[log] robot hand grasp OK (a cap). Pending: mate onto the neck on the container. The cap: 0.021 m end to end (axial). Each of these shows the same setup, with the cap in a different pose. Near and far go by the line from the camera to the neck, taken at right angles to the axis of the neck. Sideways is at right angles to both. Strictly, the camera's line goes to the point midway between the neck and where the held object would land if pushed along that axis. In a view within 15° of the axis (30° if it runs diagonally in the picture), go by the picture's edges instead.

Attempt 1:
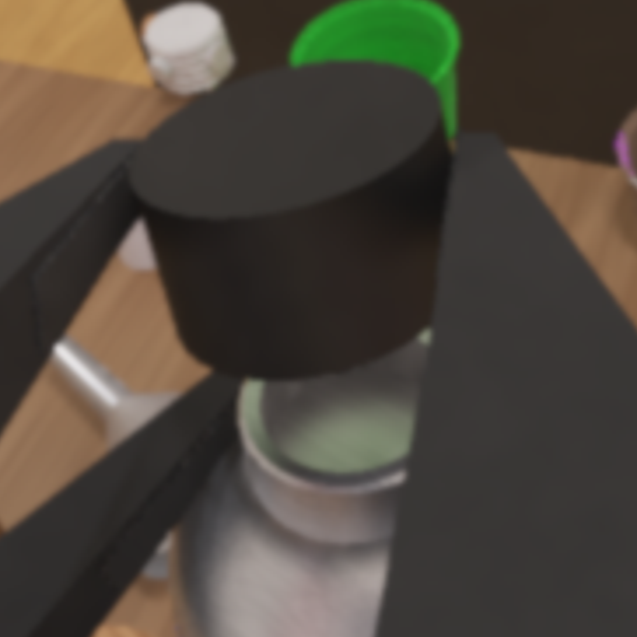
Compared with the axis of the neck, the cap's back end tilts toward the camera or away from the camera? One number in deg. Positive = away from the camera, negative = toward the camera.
+12
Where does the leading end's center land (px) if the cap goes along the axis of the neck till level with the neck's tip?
(341, 405)

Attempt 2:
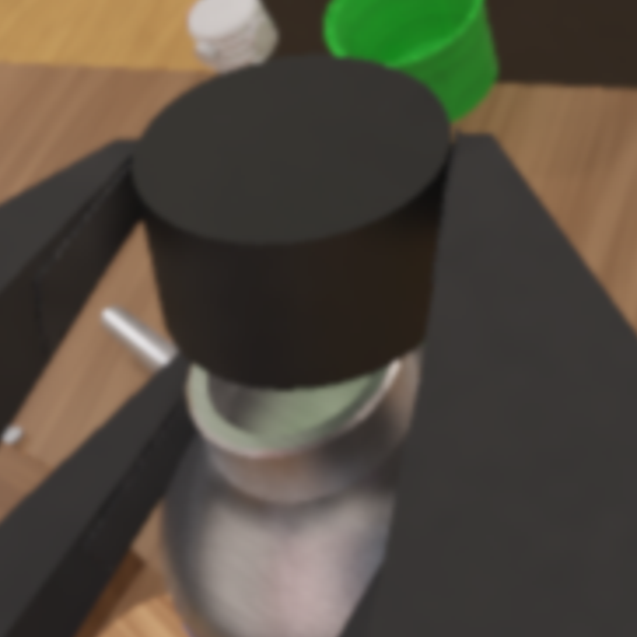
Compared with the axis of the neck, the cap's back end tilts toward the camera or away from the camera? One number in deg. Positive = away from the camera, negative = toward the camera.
+2
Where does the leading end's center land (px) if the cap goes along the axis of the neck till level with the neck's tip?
(353, 384)

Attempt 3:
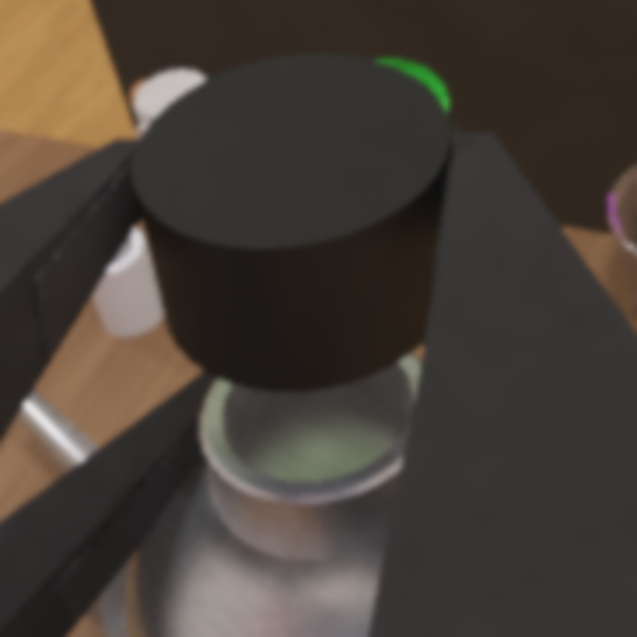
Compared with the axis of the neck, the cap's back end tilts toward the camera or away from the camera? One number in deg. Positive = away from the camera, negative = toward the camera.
-2
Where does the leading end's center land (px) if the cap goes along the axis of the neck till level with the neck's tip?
(326, 392)

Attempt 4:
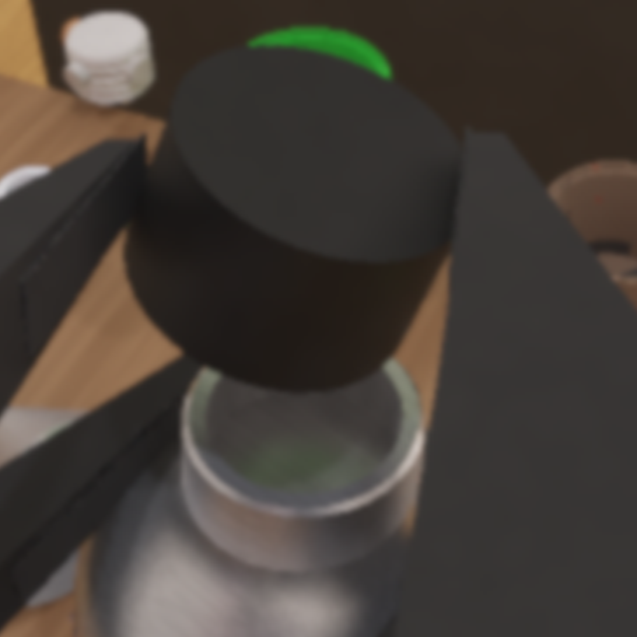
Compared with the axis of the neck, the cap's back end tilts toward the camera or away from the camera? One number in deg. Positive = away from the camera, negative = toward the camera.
-2
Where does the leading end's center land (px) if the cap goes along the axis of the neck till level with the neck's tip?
(266, 371)

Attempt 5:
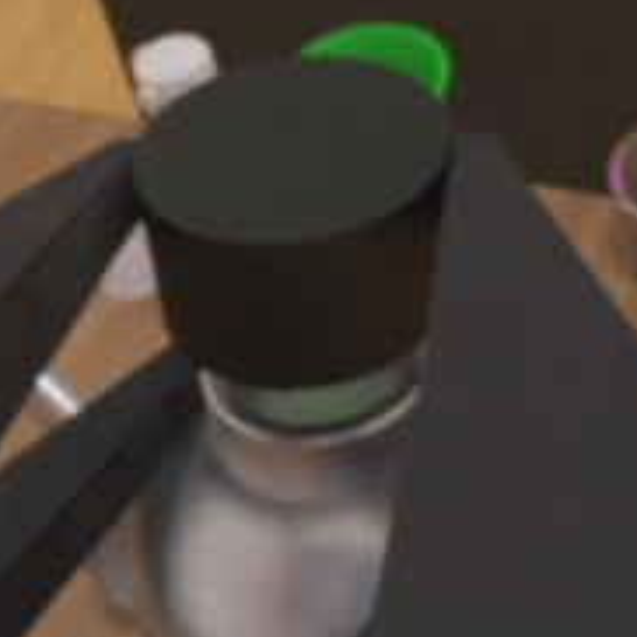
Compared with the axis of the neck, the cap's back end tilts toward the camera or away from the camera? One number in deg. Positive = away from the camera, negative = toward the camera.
0
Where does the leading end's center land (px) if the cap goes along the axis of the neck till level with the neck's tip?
(320, 348)

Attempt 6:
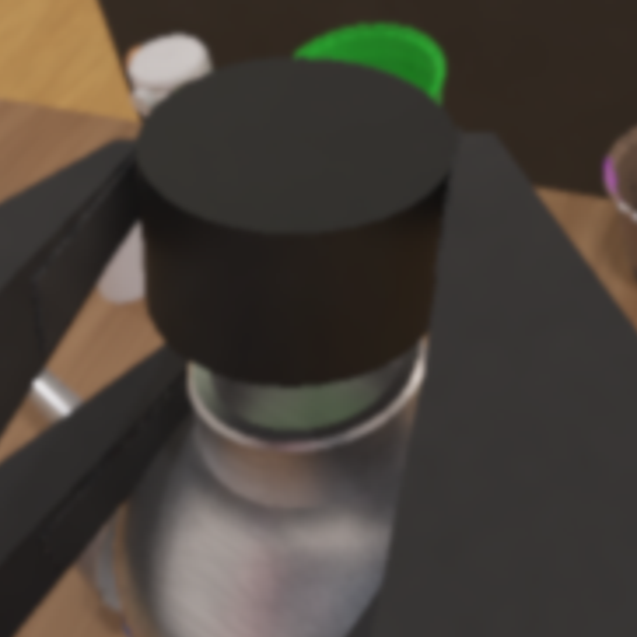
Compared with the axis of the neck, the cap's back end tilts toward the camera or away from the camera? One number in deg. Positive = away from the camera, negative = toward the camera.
+1
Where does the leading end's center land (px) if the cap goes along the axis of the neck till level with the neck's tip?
(307, 352)

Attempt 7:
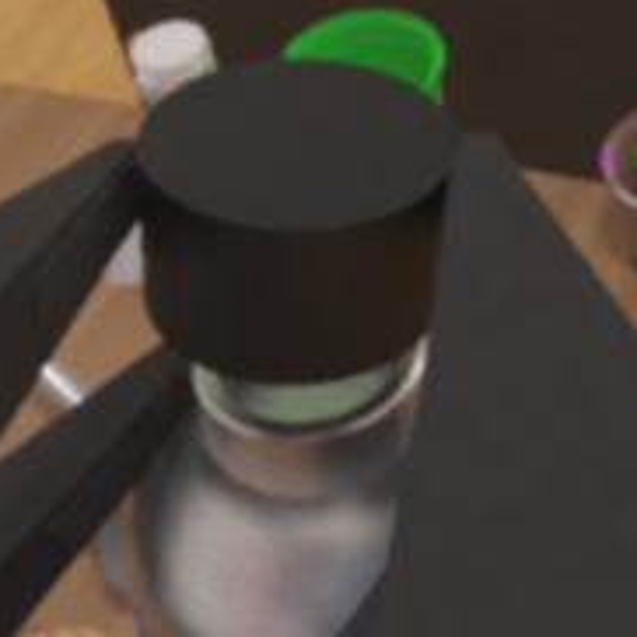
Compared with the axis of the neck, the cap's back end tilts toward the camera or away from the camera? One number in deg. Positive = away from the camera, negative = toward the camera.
+3
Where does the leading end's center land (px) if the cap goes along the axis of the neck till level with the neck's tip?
(308, 365)
